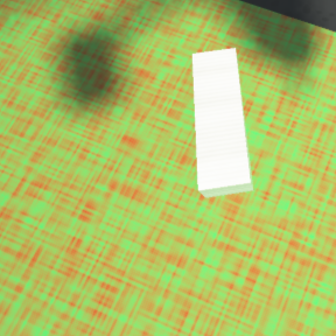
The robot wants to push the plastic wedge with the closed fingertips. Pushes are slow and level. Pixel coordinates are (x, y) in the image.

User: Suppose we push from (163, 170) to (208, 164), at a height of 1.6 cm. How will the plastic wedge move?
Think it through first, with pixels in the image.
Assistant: In the image, it goes mostly right.
The center of mass is at (221, 133). Projected to the push's height, it's at (219, 129).
The push's line passes below the center of mass.
Pushing right, below the center of mass, turns it counterclockwise.
Answer: It slides, and turns counterclockwise by about 15° (seen from above).
